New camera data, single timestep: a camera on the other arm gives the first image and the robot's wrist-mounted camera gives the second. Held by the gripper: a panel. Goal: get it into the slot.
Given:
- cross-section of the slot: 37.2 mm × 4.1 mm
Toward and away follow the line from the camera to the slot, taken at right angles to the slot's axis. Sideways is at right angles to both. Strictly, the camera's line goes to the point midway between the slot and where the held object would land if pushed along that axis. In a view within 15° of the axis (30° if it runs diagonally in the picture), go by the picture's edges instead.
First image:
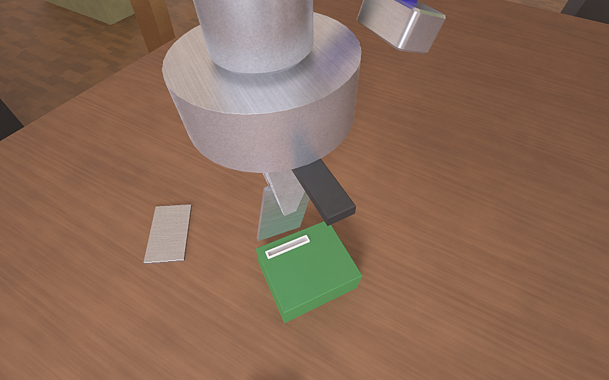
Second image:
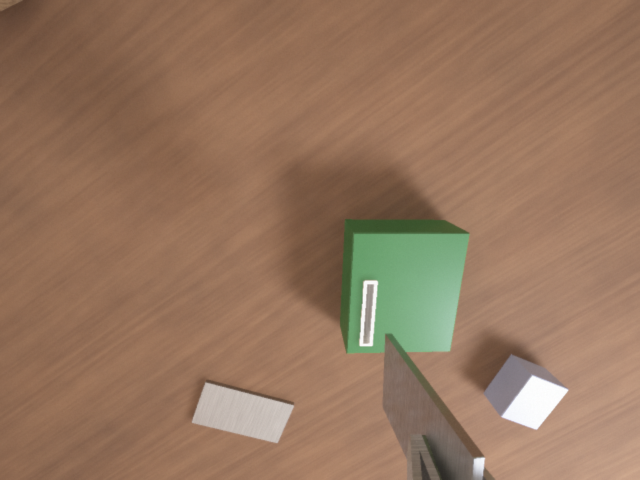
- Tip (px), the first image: [278, 232]
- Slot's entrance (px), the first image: [287, 246]
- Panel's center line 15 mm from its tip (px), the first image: [281, 222]
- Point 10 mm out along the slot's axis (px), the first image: [287, 240]
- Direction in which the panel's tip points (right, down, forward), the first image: [-0.19, 0.60, 0.77]
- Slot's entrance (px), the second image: [368, 314]
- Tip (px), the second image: [386, 370]
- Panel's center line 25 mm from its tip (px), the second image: [409, 409]
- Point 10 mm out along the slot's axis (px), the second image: [372, 324]
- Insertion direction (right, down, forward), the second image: [-0.05, -0.28, 0.96]
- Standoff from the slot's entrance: 33 mm
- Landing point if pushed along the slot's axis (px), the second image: [370, 328]
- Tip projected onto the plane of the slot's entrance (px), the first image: [279, 251]
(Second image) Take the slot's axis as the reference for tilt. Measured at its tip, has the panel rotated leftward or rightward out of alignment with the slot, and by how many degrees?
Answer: Leftward, 6°
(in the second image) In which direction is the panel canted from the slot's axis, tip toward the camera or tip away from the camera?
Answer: Away
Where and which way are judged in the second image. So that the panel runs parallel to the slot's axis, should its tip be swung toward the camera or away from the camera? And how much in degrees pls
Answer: 5° toward
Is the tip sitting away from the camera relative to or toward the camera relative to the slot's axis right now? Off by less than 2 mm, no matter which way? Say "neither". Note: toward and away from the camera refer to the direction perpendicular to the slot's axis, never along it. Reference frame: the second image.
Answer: Away
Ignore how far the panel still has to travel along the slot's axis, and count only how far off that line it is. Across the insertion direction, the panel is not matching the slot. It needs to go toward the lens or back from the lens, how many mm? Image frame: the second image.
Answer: Toward the lens, 9 mm.
